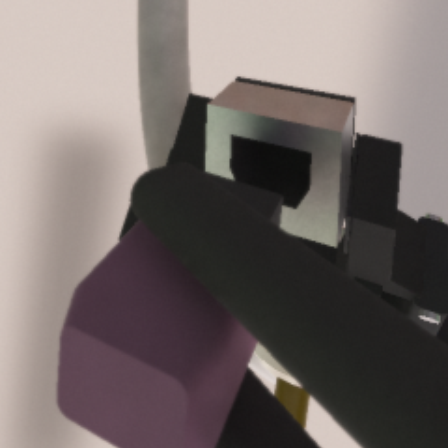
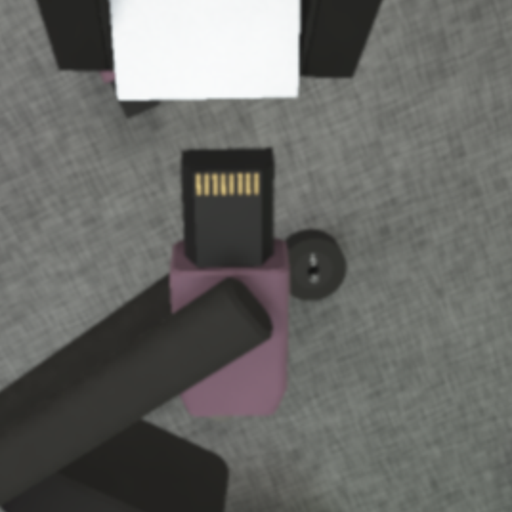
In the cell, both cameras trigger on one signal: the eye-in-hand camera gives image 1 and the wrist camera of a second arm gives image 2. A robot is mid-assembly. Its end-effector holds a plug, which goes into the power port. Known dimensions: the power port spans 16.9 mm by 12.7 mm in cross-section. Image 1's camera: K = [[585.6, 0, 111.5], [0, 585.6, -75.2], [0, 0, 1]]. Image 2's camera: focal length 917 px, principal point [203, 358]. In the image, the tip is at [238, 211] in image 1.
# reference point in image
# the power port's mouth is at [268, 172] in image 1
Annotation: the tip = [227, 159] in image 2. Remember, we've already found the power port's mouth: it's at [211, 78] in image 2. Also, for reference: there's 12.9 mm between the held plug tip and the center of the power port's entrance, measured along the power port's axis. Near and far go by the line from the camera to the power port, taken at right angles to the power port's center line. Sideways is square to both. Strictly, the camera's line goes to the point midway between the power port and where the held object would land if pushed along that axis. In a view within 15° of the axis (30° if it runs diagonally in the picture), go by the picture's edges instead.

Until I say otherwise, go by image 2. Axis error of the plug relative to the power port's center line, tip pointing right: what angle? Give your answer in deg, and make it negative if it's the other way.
0
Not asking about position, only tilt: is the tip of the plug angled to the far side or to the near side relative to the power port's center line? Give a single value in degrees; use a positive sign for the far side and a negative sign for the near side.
-1
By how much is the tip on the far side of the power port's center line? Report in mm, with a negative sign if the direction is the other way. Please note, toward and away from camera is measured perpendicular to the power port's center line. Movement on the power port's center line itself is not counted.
-3.0
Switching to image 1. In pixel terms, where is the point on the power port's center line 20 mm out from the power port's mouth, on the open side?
[241, 218]
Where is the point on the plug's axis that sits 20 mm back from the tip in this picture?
[202, 267]
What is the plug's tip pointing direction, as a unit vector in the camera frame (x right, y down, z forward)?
[0.48, -0.03, 0.87]
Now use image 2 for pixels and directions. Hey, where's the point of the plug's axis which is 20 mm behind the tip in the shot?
[229, 264]
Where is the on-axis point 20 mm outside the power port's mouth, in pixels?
[214, 192]
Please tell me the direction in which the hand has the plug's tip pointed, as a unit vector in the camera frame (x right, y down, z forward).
[-0.03, -0.85, -0.52]
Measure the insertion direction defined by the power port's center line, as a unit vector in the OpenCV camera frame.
[-0.03, -0.86, -0.51]
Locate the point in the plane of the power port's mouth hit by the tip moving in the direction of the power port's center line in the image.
[225, 83]
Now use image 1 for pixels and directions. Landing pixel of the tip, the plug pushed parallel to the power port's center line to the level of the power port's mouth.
[256, 182]
